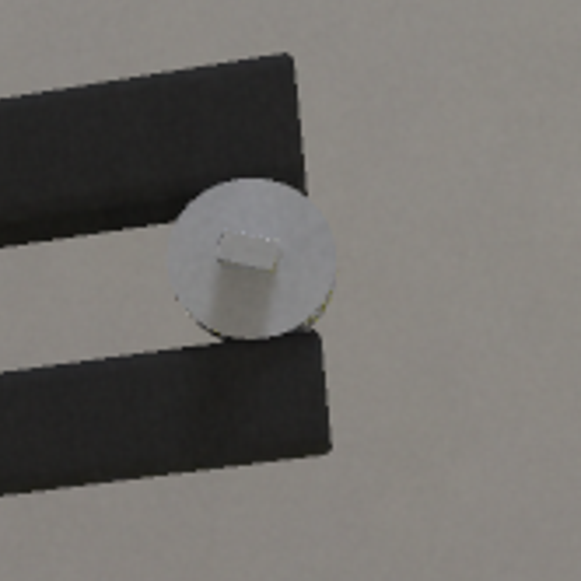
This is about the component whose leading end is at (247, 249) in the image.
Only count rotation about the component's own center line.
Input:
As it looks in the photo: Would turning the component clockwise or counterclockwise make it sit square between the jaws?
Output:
counterclockwise
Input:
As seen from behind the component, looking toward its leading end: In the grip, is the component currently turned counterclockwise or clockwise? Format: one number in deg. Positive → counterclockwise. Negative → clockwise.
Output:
19
